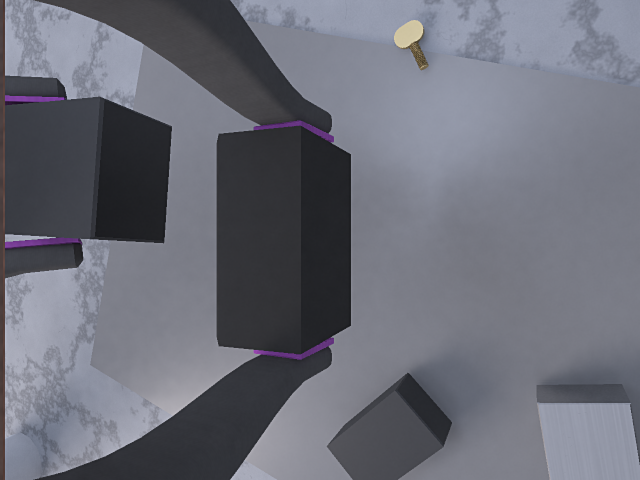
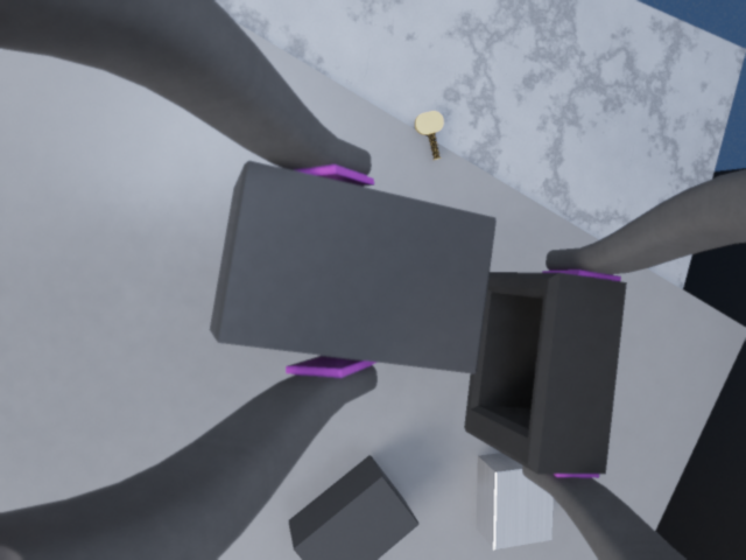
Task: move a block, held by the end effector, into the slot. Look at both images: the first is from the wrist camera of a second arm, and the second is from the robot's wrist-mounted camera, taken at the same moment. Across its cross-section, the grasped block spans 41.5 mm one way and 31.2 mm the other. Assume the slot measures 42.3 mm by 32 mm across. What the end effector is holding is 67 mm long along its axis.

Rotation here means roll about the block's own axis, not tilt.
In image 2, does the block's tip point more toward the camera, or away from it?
Away
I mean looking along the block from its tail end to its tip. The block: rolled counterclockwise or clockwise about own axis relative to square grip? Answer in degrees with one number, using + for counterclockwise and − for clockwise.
1.8
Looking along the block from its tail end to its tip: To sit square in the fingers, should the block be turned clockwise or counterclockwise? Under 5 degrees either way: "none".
none
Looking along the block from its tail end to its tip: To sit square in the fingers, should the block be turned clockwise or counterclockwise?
Clockwise
